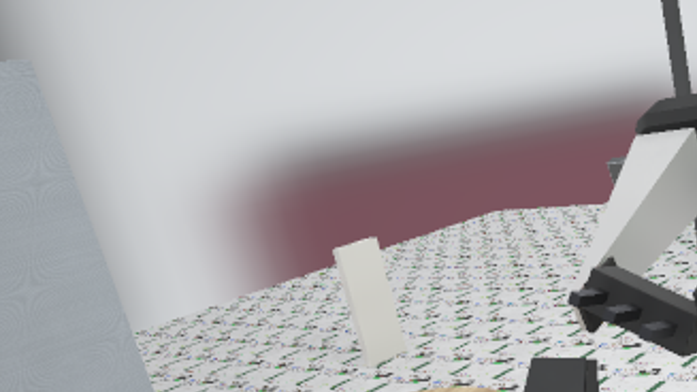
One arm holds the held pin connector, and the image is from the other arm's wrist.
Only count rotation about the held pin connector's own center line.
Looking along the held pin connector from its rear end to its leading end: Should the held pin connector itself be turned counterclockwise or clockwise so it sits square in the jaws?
clockwise
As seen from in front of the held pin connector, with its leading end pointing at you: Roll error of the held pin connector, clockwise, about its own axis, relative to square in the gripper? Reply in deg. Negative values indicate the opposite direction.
24.5
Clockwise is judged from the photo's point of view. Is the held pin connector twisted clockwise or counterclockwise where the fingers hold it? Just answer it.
clockwise
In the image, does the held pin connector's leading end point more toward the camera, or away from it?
toward
